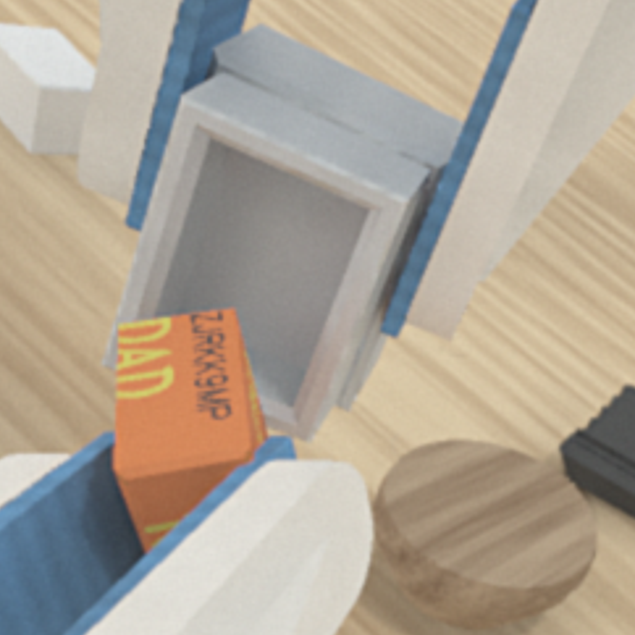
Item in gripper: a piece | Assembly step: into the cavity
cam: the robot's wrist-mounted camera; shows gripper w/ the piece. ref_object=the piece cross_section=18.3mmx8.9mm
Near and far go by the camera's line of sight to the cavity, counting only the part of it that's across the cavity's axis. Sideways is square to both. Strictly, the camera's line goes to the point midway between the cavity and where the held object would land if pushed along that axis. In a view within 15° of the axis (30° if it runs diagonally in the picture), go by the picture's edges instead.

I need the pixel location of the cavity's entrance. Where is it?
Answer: (250, 286)
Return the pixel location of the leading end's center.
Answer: (203, 396)
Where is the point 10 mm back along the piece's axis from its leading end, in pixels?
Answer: (207, 461)
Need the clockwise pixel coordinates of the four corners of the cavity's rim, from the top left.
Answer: (205, 140), (367, 213), (289, 413), (137, 355)
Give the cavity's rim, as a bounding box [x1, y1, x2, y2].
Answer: [137, 140, 367, 413]
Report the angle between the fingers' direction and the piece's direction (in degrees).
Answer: 30
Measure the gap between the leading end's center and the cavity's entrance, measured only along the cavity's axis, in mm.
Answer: 6.0
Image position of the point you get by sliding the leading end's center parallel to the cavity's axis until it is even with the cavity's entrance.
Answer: (227, 367)
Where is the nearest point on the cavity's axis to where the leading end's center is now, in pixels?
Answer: (226, 312)
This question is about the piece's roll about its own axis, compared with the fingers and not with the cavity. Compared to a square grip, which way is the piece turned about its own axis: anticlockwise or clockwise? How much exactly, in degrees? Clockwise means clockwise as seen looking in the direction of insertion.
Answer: 6° clockwise
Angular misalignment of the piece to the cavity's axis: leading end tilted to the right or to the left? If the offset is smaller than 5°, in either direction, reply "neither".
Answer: Left
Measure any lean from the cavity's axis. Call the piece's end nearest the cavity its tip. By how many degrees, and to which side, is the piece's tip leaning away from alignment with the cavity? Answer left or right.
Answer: 21 degrees, left
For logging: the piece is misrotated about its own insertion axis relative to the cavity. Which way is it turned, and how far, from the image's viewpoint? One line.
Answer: counterclockwise 26 degrees
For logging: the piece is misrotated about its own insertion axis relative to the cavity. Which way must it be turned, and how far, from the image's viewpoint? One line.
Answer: clockwise 26 degrees
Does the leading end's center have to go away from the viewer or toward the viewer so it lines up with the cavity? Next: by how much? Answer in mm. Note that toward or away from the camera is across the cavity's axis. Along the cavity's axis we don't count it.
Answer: 8.8 mm toward
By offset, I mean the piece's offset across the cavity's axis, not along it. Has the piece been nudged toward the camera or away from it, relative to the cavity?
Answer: Away from it
